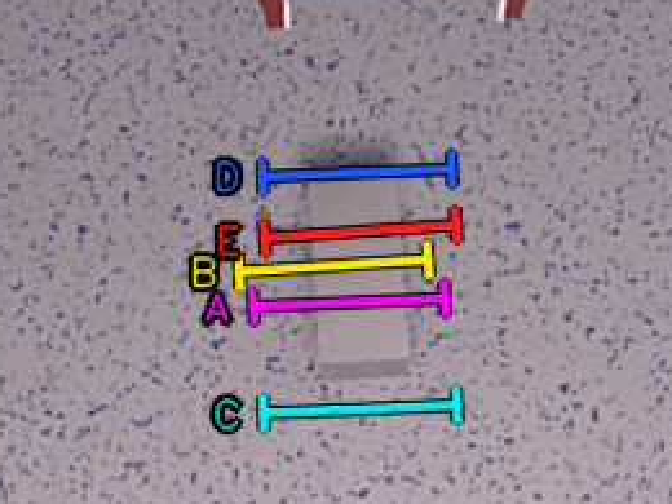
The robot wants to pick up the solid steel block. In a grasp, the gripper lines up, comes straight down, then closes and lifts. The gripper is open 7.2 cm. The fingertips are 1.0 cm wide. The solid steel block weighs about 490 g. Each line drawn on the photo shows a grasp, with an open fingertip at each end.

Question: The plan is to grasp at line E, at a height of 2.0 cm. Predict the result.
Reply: It's held firmly, and lifts cleanly.
